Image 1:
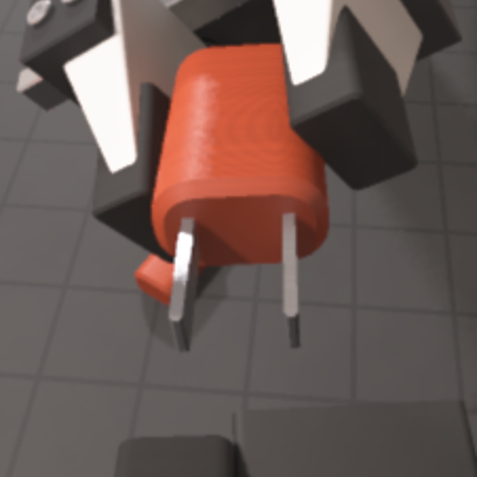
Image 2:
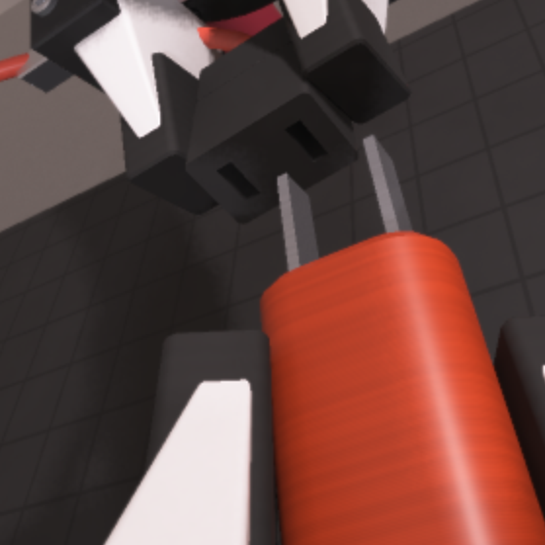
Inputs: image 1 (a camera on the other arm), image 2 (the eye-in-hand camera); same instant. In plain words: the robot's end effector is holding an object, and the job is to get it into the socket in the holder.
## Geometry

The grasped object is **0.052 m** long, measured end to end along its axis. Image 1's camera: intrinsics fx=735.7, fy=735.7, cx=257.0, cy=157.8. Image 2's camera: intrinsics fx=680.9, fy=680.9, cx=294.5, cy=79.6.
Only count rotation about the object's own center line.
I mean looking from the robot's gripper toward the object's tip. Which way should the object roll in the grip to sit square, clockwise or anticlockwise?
clockwise
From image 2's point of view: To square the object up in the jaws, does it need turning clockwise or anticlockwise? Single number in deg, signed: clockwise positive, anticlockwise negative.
28
